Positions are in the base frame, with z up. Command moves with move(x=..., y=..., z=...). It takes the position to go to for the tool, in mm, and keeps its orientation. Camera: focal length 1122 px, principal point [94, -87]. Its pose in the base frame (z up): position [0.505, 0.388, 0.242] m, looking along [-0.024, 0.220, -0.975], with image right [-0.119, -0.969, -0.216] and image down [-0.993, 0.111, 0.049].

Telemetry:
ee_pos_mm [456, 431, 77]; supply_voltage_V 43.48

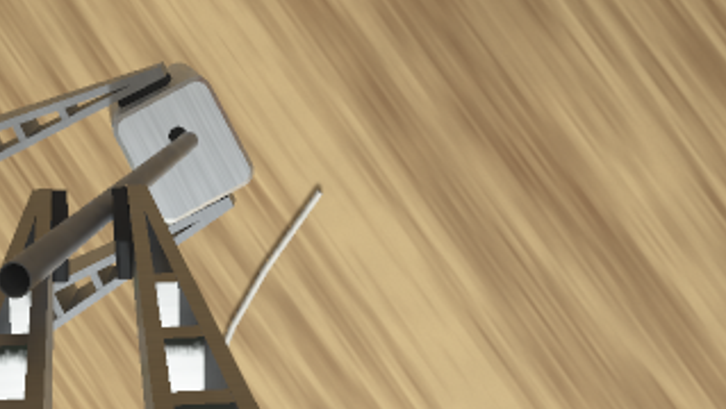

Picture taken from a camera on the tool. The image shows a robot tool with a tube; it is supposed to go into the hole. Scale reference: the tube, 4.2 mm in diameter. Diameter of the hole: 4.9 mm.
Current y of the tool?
431
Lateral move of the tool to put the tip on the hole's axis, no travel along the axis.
move(x=453, y=431, z=77)
